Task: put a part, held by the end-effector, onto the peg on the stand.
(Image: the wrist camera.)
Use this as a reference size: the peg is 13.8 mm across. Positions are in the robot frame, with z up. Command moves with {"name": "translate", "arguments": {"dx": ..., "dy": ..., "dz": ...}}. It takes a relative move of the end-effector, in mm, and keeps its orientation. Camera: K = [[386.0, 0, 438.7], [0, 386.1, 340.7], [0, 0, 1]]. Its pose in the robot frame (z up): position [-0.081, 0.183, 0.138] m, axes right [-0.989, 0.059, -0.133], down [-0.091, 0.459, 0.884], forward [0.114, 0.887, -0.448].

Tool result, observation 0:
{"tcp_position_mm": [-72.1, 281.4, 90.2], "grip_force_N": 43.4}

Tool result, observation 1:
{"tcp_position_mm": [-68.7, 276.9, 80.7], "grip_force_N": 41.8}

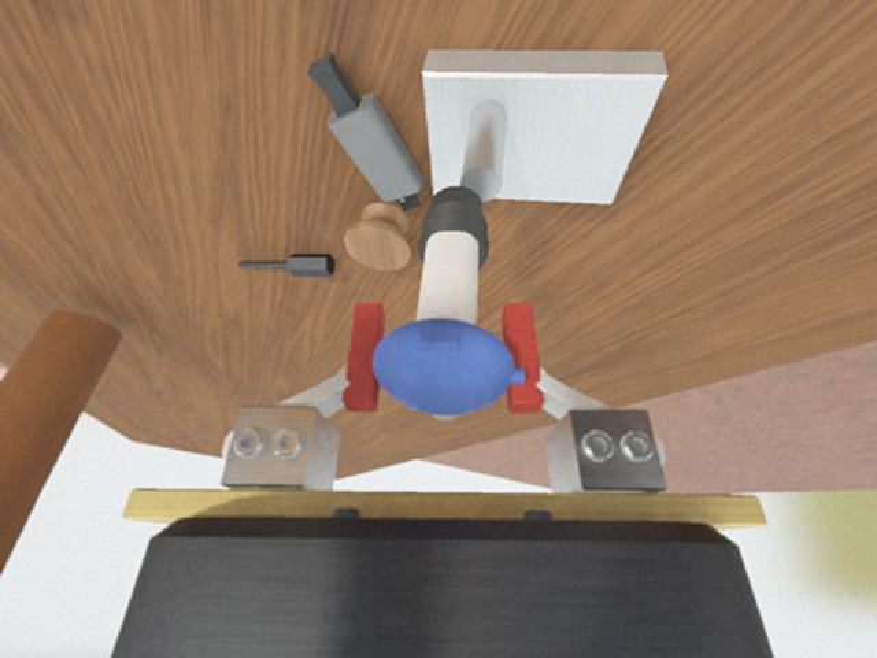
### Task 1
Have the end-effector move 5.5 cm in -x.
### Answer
{"name": "translate", "arguments": {"dx": -55.0, "dy": 0.0, "dz": 0.0}}
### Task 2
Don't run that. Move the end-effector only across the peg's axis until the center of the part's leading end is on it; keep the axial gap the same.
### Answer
{"name": "translate", "arguments": {"dx": -8.0, "dy": -9.2, "dz": 0.0}}
